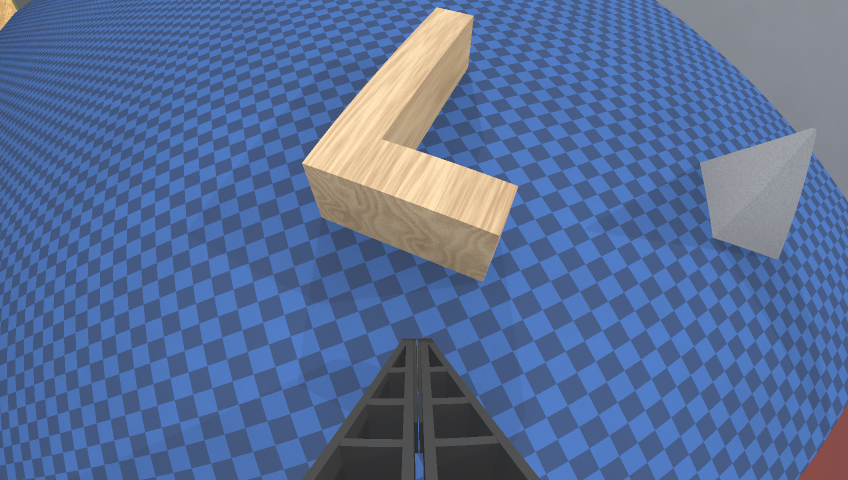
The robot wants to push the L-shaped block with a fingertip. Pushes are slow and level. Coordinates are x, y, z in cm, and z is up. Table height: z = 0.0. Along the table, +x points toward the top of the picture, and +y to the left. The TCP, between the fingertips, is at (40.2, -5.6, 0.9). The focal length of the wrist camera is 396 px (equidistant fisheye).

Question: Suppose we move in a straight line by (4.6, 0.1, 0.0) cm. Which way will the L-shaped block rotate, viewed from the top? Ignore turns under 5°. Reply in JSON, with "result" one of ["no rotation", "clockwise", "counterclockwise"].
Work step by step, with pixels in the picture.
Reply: The push goes from (417, 353) to (416, 219).
In the picture, it goes mostly up.
The center of mass is at (412, 127). Projected to the push's height, it's at (412, 140).
The push's line passes through the center of mass.
Pushing up, through the center of mass, slides it with almost no turn.
Answer: {"result": "no rotation"}

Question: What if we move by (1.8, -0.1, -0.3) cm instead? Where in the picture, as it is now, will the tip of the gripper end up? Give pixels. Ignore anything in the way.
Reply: (421, 300)

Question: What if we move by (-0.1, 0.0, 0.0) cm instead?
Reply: (417, 355)

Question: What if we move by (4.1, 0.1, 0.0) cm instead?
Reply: (414, 233)
